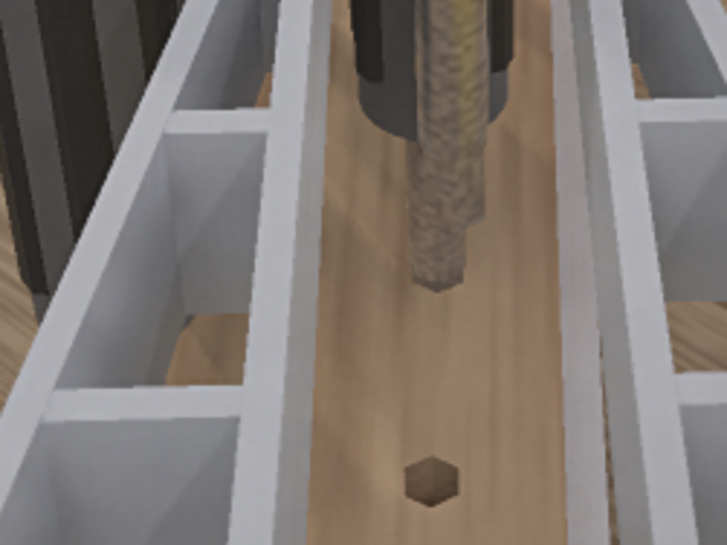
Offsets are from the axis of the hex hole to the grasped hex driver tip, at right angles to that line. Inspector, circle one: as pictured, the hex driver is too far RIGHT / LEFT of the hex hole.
Right

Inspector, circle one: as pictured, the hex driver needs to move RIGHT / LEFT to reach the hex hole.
Left

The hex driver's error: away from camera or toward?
Away from the camera.
